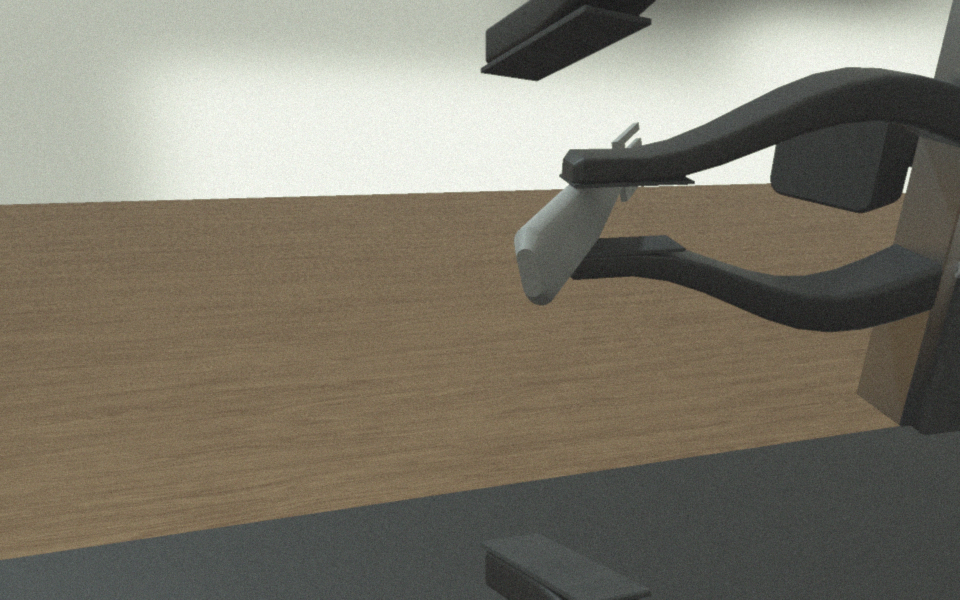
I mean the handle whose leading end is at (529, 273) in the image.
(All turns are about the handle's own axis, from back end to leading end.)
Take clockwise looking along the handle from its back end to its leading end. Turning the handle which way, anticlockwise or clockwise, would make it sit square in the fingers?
anticlockwise
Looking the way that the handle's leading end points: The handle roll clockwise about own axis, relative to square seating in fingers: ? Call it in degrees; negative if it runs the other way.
15
